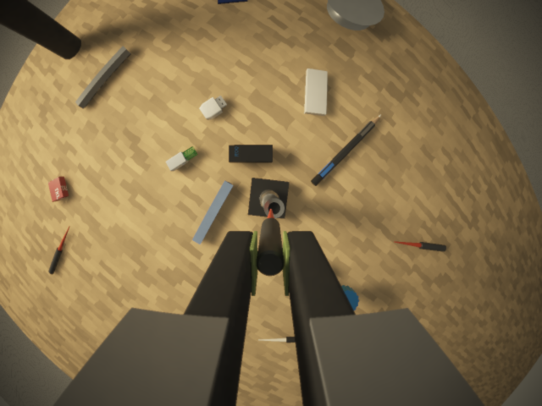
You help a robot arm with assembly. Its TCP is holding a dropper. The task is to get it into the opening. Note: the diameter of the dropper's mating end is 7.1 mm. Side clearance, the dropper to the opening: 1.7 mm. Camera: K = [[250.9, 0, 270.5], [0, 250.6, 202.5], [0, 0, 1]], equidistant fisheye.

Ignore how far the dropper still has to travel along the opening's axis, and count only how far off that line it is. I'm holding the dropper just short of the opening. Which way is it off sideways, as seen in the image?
Left.
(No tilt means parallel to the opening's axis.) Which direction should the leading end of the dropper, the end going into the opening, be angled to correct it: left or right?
left
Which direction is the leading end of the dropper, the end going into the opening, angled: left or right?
right
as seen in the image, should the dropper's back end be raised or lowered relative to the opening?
it should be raised.
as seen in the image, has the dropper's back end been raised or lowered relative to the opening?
it's been lowered.
